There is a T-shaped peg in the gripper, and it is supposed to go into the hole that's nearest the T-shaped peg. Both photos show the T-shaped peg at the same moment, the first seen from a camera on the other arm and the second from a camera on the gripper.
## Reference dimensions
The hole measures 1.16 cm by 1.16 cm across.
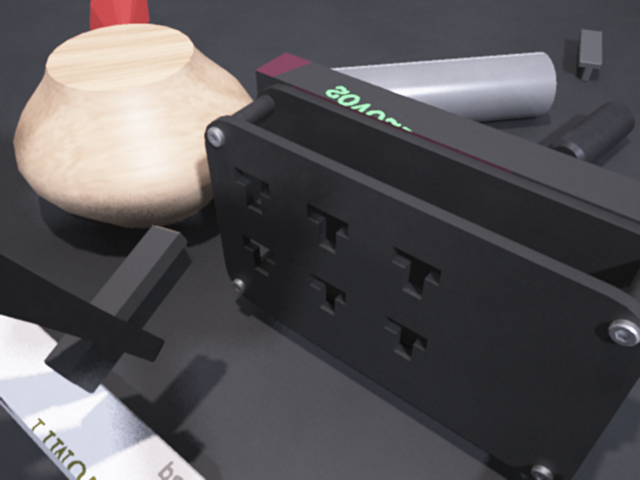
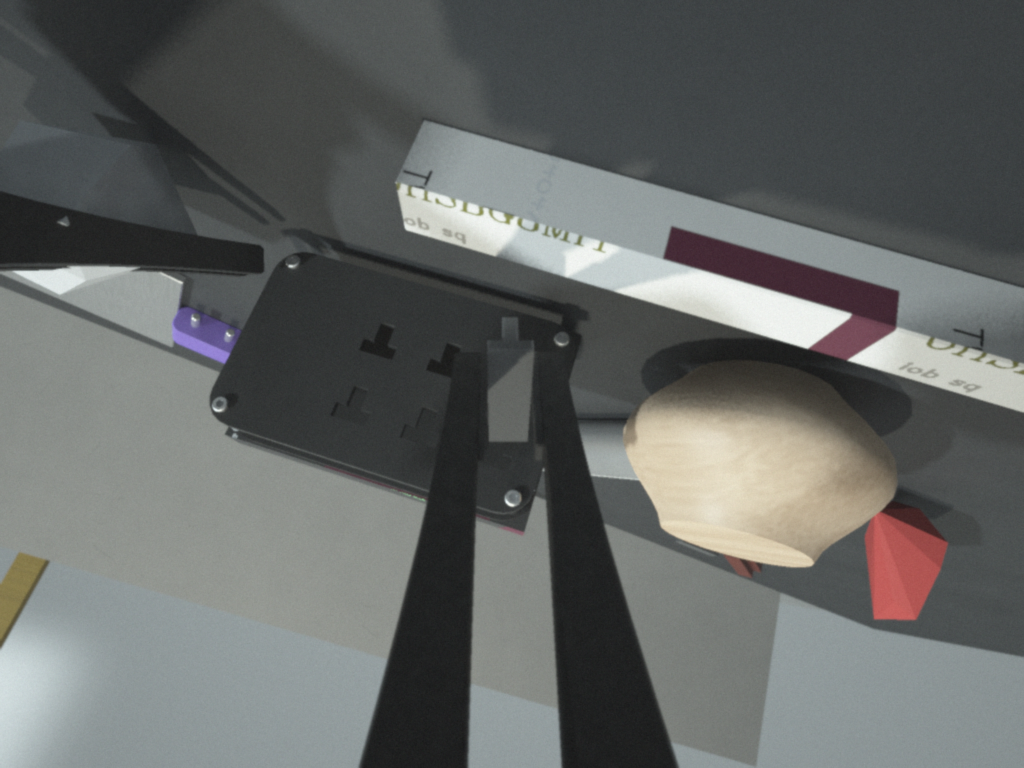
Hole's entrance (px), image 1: (252, 193)
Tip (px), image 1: (179, 241)
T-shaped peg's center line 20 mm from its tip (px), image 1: (125, 312)
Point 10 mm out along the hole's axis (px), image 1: (224, 214)
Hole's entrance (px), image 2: (495, 447)
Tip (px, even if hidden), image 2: (508, 426)
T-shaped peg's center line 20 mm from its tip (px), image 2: (509, 381)
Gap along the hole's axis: 21.7 mm
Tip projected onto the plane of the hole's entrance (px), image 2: (507, 445)
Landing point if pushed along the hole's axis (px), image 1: (243, 193)
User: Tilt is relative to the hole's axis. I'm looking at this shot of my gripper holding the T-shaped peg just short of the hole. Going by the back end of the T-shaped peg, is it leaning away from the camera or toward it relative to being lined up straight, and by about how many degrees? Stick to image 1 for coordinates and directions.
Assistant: Away from the camera, 9°
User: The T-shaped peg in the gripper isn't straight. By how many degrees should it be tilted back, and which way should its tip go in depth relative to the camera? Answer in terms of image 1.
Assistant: 9°, tip away from the camera
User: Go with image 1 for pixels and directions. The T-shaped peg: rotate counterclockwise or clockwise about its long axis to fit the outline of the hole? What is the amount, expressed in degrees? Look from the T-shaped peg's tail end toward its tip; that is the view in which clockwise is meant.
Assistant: 18° clockwise
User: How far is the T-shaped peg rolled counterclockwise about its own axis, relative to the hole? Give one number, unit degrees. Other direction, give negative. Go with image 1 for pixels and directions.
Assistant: +18
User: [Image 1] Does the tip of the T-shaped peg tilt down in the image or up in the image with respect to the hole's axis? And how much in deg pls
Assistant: 15° up
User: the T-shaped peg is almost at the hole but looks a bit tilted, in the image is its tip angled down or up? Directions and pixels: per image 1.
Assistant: its tip is angled up.
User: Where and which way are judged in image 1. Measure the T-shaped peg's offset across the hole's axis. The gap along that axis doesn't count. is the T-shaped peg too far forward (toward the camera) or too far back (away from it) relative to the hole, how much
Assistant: too far back, 3.6 mm
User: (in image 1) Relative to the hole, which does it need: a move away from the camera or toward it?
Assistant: toward
